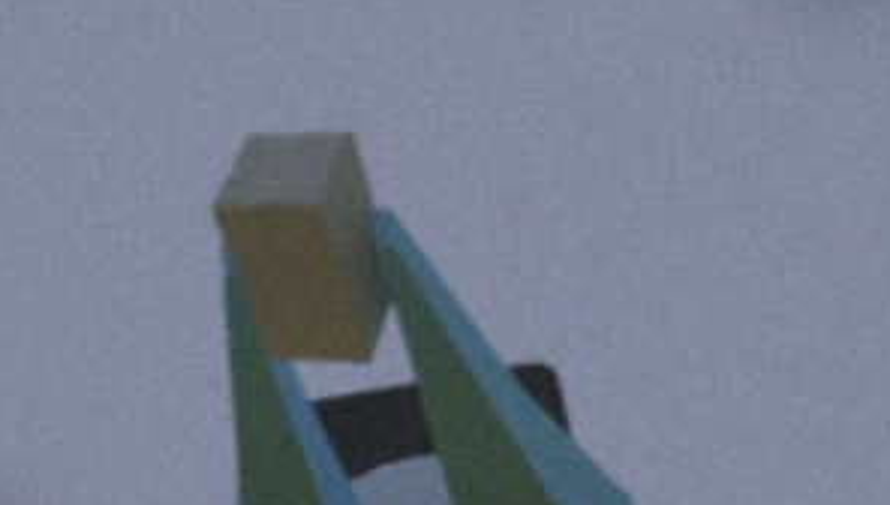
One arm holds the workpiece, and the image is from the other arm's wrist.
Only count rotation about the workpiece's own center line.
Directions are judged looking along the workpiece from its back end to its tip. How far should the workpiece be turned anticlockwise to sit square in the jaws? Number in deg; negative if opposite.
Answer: -19
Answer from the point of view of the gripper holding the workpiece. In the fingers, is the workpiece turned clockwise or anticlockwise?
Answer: anticlockwise
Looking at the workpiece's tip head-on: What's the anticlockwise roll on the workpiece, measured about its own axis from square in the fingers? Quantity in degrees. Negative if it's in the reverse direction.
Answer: -19
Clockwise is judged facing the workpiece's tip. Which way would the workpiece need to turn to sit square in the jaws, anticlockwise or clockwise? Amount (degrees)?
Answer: 19° anticlockwise
